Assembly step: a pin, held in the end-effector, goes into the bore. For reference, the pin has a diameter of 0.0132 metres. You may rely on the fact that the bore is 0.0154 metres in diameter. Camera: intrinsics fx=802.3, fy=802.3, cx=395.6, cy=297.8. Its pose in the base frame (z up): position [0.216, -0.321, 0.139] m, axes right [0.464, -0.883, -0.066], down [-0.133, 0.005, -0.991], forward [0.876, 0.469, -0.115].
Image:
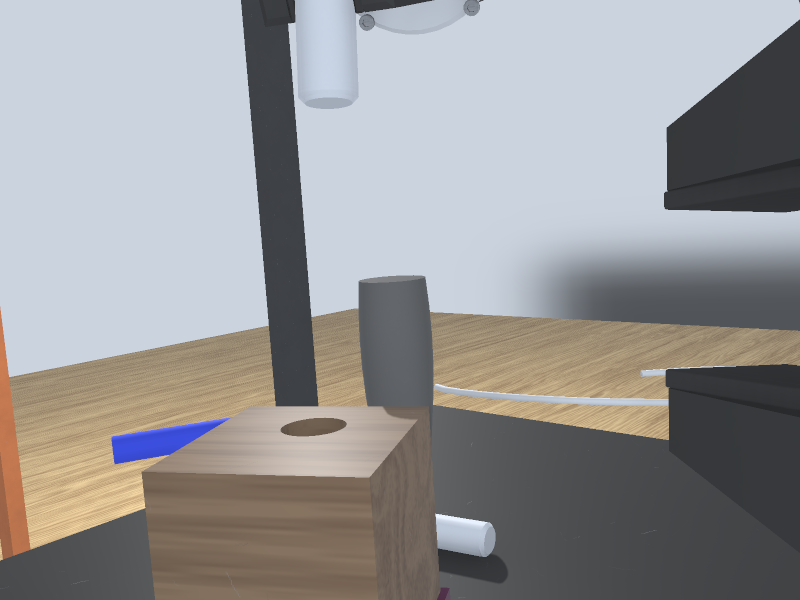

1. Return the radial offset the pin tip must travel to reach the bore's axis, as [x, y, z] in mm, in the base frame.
[-2.9, 8.9, 0.0]

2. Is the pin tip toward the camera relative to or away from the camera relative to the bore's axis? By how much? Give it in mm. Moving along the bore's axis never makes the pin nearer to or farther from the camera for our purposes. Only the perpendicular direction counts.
2 mm toward

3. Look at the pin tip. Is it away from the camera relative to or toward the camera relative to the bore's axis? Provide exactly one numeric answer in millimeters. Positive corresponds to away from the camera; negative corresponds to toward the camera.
-2

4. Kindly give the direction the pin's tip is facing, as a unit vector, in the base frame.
[-0.11, -0.03, -0.99]

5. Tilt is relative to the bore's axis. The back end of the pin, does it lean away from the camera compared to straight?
Yes

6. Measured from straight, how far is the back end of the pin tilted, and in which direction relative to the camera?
6°, away from the camera

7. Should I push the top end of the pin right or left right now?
Left

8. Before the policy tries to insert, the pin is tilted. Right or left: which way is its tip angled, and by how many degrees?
Left, 2 degrees
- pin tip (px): (328,103)
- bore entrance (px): (313,426)
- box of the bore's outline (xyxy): [280, 417, 346, 436]
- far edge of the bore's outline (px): (313,418)
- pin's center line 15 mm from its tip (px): (326,35)
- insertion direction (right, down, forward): [0.07, 0.99, 0.12]
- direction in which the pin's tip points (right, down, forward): [0.04, 1.00, 0.00]

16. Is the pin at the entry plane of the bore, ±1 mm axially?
no
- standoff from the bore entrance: 73 mm
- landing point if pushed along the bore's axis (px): (352,426)
